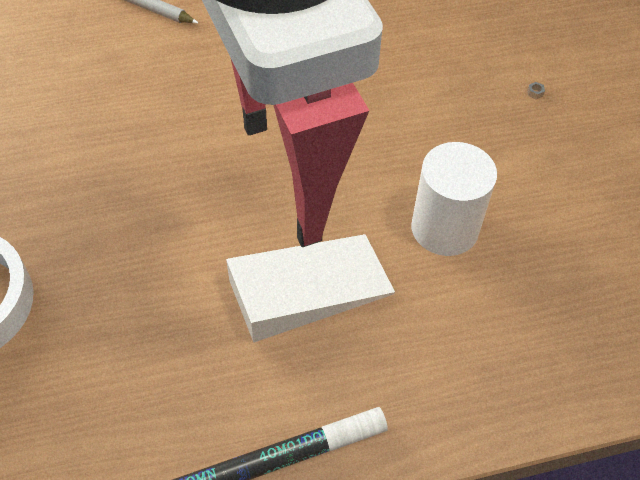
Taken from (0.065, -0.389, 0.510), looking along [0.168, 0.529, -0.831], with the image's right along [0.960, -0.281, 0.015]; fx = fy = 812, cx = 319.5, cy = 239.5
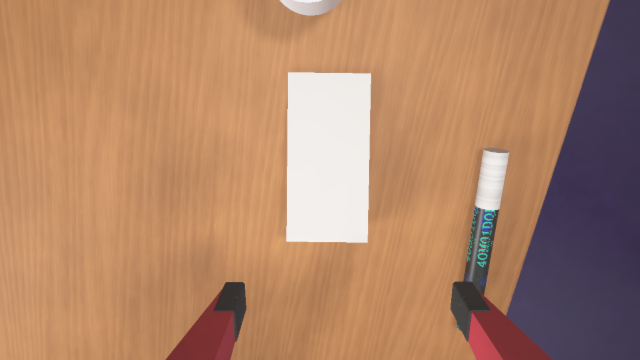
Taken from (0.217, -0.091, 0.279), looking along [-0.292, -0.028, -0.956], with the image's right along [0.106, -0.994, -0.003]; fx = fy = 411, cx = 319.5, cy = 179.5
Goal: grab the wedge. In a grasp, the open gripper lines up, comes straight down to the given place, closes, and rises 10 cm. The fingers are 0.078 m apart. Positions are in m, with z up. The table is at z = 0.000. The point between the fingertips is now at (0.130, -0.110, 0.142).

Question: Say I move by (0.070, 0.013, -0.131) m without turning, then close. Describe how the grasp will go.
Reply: The fingers miss it, and close on air.

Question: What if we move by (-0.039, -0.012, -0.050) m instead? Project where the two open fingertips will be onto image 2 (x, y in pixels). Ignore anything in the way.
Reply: (281, 309) and (429, 309)
